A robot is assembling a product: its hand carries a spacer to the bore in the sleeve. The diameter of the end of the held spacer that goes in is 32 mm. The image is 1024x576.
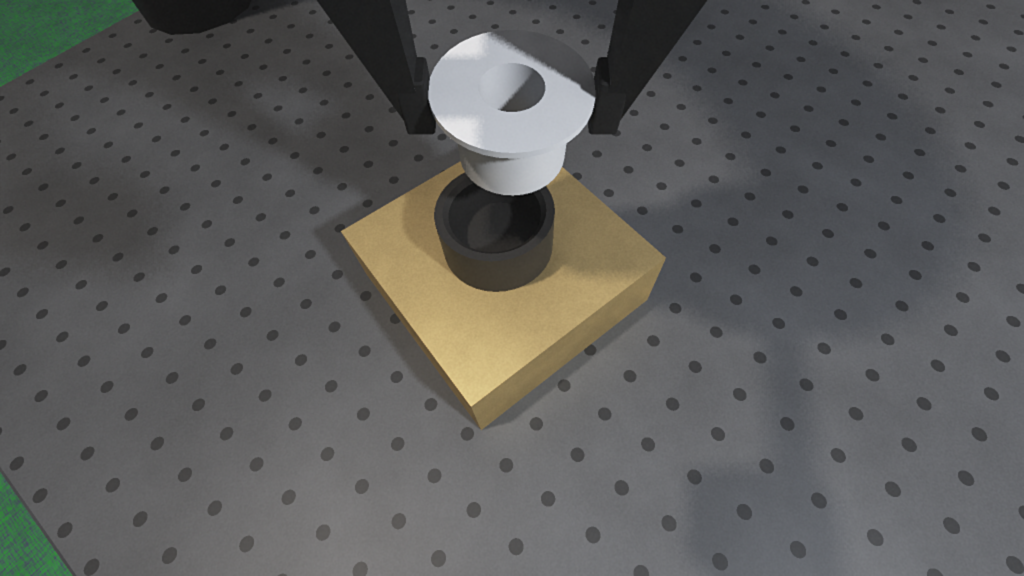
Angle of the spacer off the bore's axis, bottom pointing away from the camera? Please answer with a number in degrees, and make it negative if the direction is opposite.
5
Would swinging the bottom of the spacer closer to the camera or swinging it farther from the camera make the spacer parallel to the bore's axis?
closer
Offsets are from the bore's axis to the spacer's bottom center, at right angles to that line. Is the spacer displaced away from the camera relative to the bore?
Yes
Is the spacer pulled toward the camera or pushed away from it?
pushed
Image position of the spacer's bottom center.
(512, 151)
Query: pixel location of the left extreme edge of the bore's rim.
(447, 213)
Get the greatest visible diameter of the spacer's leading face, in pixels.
105
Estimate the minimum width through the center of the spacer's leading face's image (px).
82
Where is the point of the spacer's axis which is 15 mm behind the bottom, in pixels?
(512, 115)
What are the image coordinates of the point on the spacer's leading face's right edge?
(564, 148)
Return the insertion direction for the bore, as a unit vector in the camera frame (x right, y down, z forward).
[0.04, 0.49, 0.87]
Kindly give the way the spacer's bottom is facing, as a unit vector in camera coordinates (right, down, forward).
[0.00, 0.42, 0.91]
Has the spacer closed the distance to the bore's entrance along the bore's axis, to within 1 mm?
no
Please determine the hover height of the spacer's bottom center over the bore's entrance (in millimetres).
23.1
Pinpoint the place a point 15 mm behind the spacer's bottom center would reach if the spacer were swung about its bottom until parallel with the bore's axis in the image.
(509, 112)
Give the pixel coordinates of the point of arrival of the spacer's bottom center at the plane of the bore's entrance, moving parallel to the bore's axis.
(514, 200)
